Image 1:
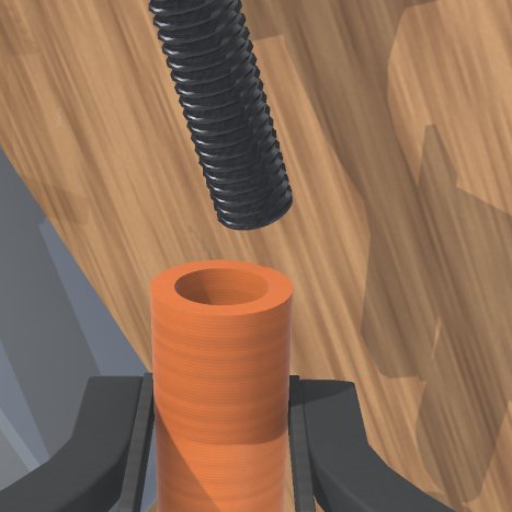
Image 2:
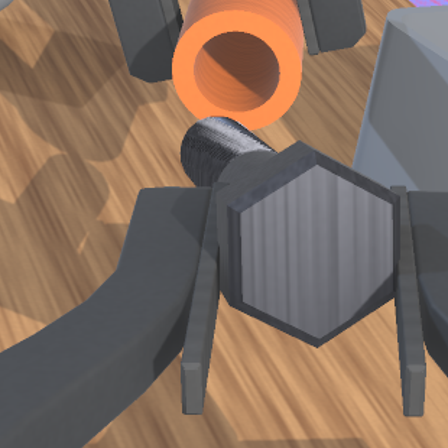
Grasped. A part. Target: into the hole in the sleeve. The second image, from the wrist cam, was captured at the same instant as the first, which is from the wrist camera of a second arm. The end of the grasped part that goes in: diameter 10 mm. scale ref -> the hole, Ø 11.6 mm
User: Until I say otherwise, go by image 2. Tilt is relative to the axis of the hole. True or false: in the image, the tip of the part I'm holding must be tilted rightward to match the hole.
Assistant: True
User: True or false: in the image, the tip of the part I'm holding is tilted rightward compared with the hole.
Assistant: False
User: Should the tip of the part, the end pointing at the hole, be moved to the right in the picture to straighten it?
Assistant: Yes
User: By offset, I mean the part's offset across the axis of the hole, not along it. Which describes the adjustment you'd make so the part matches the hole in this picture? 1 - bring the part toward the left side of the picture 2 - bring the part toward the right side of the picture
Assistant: 2
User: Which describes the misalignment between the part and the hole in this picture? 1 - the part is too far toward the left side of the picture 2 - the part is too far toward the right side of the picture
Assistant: 1
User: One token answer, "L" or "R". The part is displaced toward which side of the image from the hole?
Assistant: L
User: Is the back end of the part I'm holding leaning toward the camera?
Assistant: Yes.
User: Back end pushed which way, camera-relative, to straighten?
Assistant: Away from the camera.
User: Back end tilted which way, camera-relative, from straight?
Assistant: Toward the camera.
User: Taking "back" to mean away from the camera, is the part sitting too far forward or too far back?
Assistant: too far back
